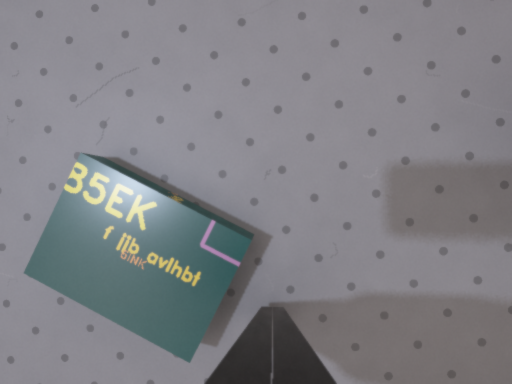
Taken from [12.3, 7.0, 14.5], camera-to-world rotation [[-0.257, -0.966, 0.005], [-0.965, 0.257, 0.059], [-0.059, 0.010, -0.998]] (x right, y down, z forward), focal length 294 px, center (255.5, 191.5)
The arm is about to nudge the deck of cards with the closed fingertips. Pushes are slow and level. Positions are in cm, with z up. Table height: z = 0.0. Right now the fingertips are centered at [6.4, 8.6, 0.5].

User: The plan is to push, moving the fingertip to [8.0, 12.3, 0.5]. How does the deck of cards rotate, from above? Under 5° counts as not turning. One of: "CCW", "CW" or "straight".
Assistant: CW

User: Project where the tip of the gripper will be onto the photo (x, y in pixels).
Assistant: [190, 303]

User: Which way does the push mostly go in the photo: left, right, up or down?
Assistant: left

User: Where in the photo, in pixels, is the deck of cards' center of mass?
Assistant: [143, 252]
